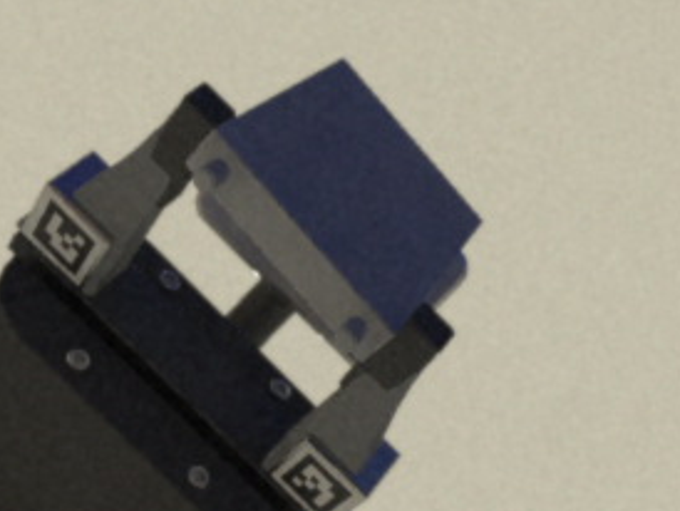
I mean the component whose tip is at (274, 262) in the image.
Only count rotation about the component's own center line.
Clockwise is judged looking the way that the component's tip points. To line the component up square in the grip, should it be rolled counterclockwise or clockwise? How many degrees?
4° clockwise

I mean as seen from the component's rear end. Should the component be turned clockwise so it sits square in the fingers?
Yes

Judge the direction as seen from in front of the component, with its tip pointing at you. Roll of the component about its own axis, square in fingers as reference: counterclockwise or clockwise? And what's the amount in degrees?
4° clockwise
